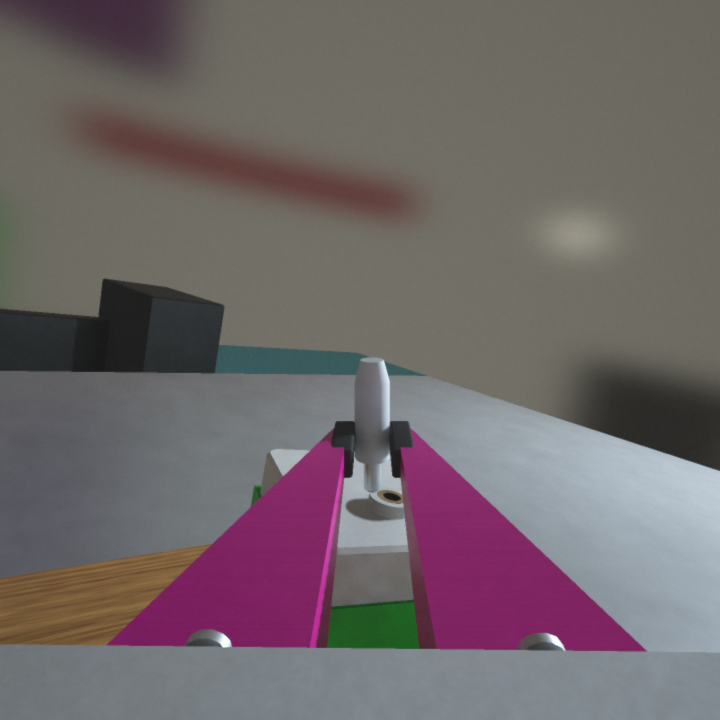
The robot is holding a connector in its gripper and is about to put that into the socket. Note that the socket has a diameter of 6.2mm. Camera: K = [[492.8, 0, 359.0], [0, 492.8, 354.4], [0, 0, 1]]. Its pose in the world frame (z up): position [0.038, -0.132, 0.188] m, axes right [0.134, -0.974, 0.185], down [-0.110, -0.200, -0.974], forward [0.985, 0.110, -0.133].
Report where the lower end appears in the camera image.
(372, 489)

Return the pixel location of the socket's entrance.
(391, 496)

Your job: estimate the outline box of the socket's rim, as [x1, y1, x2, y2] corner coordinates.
[382, 492, 400, 501]

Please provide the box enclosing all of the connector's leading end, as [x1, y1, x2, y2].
[366, 486, 378, 492]

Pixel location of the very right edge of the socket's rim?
(400, 498)

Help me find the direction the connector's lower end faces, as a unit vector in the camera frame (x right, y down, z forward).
[0.01, 0.98, 0.21]

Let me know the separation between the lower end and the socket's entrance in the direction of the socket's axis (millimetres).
4.8

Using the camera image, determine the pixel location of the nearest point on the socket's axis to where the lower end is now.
(394, 483)

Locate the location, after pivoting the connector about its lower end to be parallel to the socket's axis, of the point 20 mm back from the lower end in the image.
(384, 429)

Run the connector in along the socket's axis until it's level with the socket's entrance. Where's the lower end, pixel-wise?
(369, 503)

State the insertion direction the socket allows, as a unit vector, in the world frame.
[0.00, 0.00, -1.00]

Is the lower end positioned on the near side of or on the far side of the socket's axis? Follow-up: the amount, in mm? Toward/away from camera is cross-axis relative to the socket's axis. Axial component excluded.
9.5 mm to the near side

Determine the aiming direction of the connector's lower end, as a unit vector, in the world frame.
[0.10, -0.18, -0.98]

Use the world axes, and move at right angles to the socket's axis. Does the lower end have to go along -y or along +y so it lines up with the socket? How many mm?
6.6 mm -y

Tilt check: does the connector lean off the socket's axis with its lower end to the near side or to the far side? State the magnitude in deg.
5.7° to the far side

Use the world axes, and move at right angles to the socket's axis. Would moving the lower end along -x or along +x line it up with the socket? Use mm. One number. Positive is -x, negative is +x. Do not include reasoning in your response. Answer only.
-9.6
